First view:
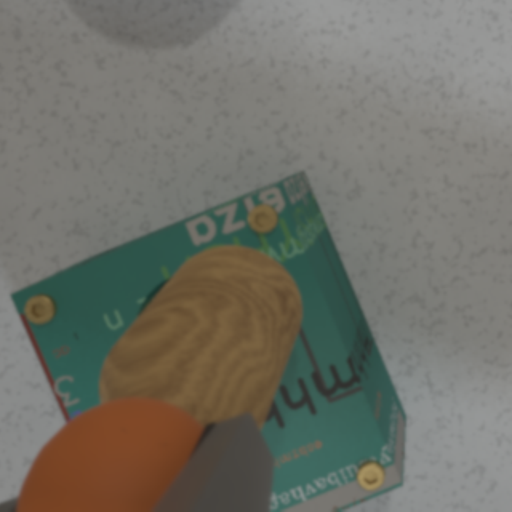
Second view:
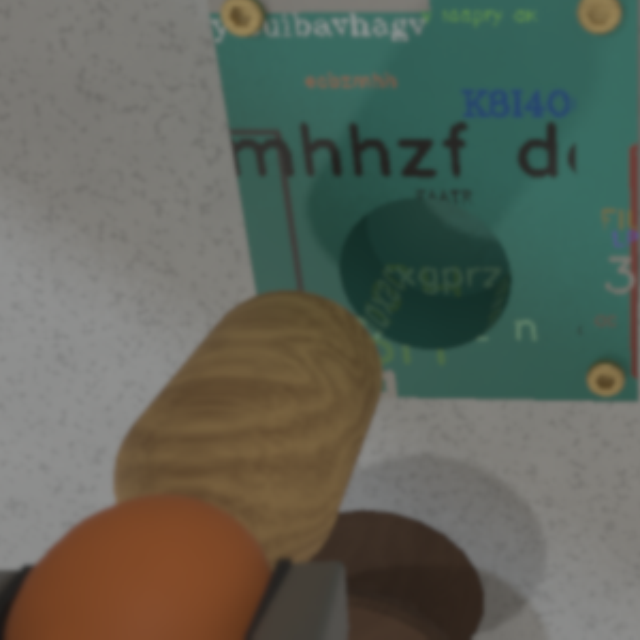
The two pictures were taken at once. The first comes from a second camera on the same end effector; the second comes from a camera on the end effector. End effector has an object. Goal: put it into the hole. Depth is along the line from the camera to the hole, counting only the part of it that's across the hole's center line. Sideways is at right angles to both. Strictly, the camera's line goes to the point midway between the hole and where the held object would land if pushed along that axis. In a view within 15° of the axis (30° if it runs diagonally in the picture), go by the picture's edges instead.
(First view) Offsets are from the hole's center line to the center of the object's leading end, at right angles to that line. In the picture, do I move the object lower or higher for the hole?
Move it lower in the picture.
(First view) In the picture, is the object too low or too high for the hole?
It's too high in the picture.
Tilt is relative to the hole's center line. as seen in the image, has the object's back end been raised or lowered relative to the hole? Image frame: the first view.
it's been lowered.
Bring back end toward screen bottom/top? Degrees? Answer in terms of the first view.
Toward screen top, 10°
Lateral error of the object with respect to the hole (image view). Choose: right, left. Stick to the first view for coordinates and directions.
Right
